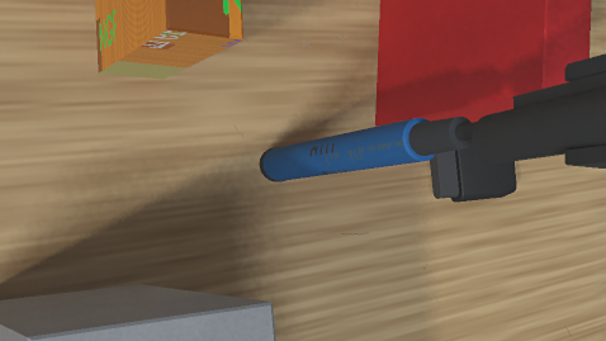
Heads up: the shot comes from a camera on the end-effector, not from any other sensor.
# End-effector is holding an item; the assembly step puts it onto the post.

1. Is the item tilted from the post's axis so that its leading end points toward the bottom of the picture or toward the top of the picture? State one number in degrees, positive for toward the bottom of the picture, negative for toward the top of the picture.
1
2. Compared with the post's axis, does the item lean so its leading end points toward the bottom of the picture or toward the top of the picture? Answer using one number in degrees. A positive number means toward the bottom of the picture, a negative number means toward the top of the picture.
1
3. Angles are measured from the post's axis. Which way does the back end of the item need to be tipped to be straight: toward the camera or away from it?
The back end needs to be tipped away from the camera.
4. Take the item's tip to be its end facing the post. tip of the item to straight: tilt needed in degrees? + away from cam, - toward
-6°
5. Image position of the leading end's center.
(492, 139)
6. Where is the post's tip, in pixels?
(491, 127)
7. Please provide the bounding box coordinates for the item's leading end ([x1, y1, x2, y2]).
[471, 114, 513, 163]
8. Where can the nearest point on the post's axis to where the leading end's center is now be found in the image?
(493, 127)
